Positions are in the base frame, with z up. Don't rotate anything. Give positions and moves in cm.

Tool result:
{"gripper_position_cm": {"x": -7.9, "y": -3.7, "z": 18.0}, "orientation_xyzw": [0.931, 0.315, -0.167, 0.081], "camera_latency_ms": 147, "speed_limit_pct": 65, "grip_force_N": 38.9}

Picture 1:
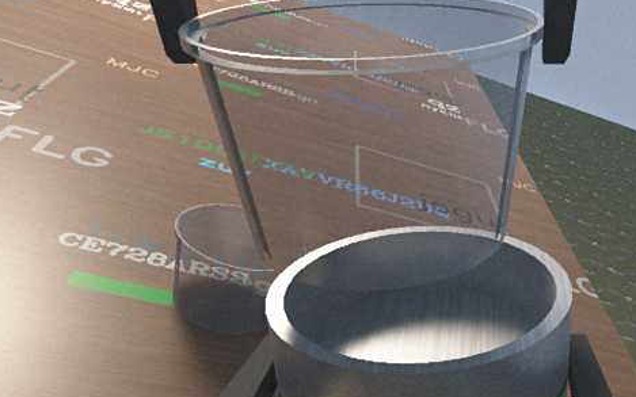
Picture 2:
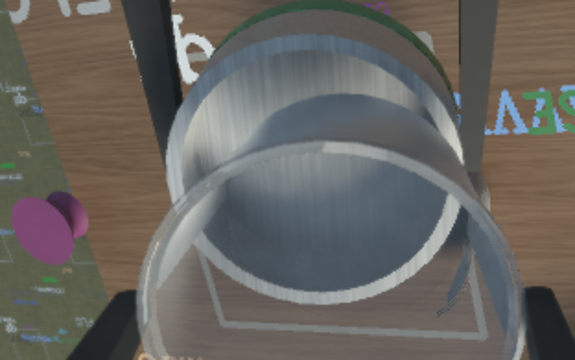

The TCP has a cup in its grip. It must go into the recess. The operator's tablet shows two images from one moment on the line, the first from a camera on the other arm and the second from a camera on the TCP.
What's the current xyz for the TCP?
{"x": -7.9, "y": -3.7, "z": 18.0}

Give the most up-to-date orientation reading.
[0.931, 0.315, -0.167, 0.081]
